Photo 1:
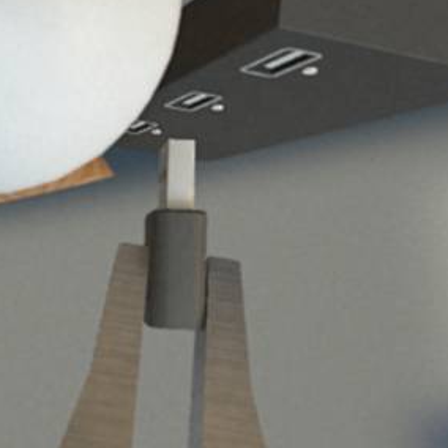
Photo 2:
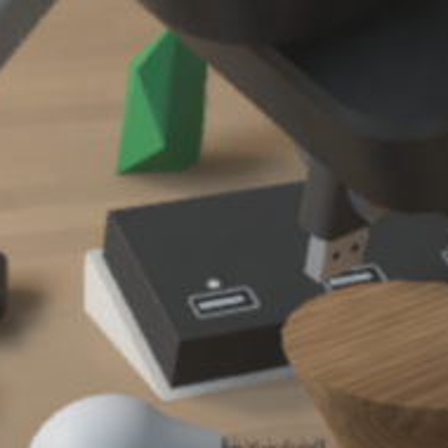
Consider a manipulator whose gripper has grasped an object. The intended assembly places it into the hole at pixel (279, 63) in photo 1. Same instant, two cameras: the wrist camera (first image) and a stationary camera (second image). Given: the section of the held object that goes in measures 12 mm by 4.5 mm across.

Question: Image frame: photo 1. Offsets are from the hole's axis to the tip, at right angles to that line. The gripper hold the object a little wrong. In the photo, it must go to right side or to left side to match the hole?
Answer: Right side
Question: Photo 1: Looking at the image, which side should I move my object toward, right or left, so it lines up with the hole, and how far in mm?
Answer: Right, 14.9 mm
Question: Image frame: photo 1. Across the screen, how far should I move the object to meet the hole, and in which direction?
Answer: 14.9 mm to the right
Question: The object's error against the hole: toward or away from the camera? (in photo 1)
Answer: Away
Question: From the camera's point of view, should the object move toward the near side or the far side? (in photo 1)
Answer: Toward the near side.
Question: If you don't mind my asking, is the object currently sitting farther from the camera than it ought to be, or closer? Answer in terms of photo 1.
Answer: farther
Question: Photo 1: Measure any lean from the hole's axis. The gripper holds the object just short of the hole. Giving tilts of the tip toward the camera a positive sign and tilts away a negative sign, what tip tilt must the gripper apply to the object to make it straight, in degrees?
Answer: -1.8°
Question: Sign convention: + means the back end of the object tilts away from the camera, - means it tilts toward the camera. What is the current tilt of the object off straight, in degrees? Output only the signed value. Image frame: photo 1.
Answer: +1.8
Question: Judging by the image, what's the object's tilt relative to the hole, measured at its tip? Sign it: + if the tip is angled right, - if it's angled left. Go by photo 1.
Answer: -4.0°
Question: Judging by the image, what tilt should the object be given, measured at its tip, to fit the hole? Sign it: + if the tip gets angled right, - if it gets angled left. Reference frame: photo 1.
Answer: 4.0°
